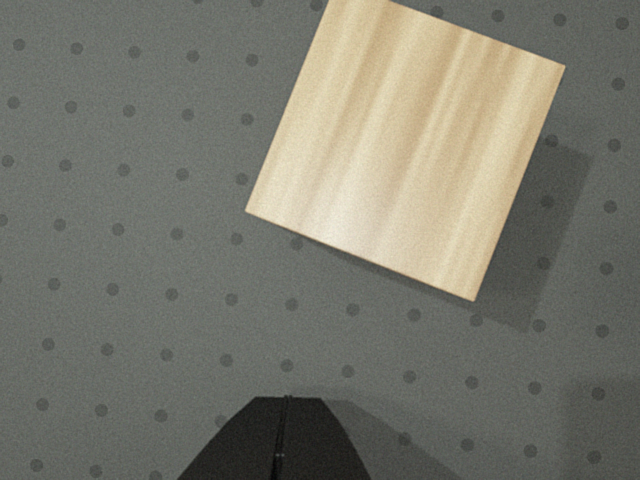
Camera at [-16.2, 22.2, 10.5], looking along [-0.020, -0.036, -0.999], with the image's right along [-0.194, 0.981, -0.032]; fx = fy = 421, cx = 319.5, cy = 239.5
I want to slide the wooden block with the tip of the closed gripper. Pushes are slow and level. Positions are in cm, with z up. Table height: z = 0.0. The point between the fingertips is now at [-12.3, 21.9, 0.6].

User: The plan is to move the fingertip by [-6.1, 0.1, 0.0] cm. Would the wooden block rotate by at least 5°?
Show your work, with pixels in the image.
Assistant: The push goes from [289, 413] to [342, 158].
In the image, it goes mostly up.
The center of mass is at [392, 158]. Projected to the push's height, it's at [386, 166].
The push's line passes left of the center of mass.
Pushing up, left of the center of mass, turns it clockwise.
Answer: Yes.
